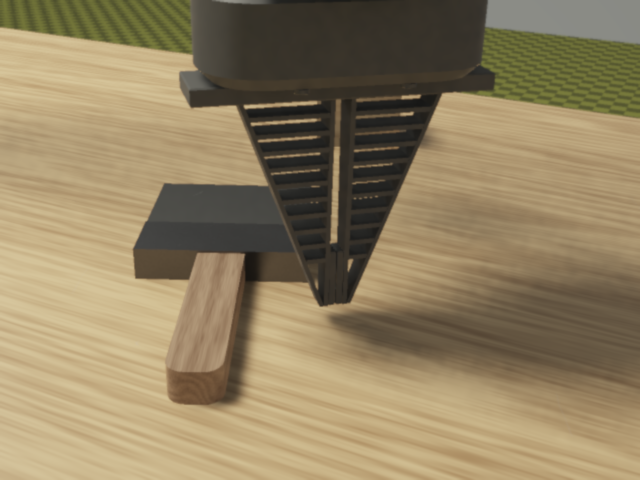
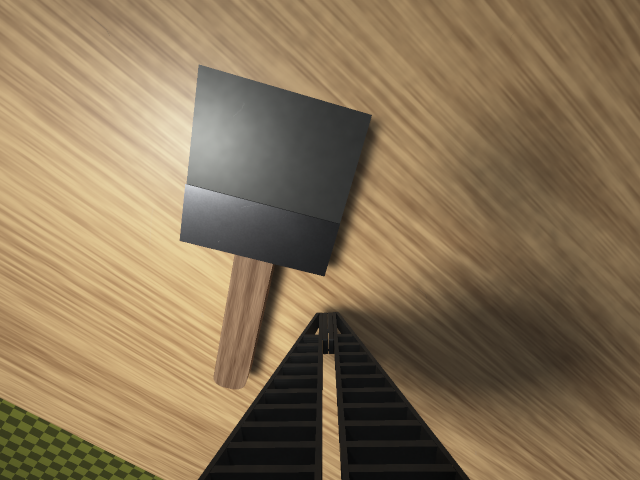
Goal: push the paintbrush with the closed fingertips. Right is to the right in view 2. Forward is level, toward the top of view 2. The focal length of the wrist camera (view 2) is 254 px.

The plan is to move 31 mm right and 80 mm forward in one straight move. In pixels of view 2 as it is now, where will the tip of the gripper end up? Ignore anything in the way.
(401, 158)

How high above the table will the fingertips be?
7 mm

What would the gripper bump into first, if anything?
Nothing

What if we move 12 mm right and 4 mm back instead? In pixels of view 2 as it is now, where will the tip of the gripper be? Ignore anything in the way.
(350, 325)

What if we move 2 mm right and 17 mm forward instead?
(331, 289)

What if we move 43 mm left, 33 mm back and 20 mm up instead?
(240, 401)
